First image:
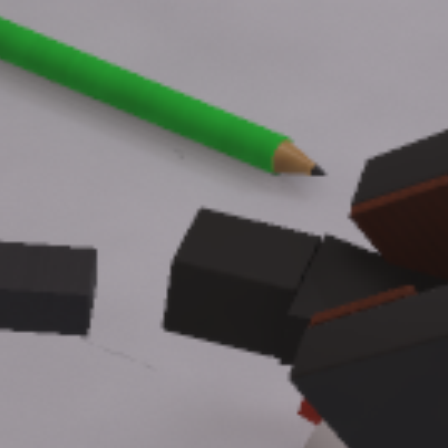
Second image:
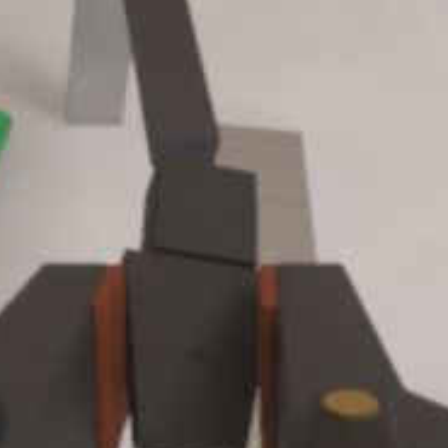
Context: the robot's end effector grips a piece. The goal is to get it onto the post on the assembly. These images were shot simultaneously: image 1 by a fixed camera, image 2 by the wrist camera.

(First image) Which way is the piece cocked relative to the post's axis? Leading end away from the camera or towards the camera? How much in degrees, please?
away, 6°

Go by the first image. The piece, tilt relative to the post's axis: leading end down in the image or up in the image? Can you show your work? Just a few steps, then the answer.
Leading end at [180, 268]
20 mm back along its center line: [325, 303]
If it were straight, that would be at [330, 279]
The difference has a component of 24.9 px down in the image
At about 7.5 px/mm, that's 24.9 / 7.5 = 3.3 mm
Its back end leans asin(3.3 / 20) = 9° that way, so its leading end points up in the image
Final answer: up

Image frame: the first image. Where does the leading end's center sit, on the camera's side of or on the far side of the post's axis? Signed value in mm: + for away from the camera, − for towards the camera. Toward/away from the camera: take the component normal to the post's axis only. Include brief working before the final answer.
The first image: leading end at [180, 268], post at [92, 292]
The second image: leading end at [199, 184], post at [185, 153]
Let g be the gap along the axis, d the offset away from the first image's camera, and s the offset downward in the first image
s ≈ -4.1 mm
In the first image it looks 11.5 mm out along the axis: 1.0 g + 0.07 d = 11.5
In the second image it looks 1.3 mm across the axis (right is positive): 0.62 d - 0.78 s = 1.3
Solving: g = 11.7 mm, d = -3.1 mm
Final answer: -3.1

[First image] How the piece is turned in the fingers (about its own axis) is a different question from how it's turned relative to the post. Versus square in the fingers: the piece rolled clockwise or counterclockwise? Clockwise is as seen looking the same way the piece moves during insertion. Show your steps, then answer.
Across its leading end, its midline runs from [175, 304] to [186, 231]
Square in the fingers, that would run from [178, 296] to [182, 239]
So it's rolled about 17° clockwise
Final answer: clockwise

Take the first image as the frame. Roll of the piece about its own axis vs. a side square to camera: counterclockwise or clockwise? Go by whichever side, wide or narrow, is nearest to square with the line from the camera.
counterclockwise

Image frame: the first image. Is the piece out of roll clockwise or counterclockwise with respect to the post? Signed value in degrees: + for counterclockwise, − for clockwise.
-5
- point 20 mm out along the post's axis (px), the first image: [241, 302]
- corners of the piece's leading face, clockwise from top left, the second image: [158, 153], [258, 171], [238, 213], [143, 197]
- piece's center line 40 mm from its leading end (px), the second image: [190, 424]
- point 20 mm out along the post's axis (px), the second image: [204, 246]
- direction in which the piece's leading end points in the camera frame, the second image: [0.03, -0.79, 0.61]
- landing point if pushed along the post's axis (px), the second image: [188, 131]
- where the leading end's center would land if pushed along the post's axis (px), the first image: [92, 261]

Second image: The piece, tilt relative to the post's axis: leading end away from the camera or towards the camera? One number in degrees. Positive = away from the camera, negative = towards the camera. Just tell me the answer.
-2
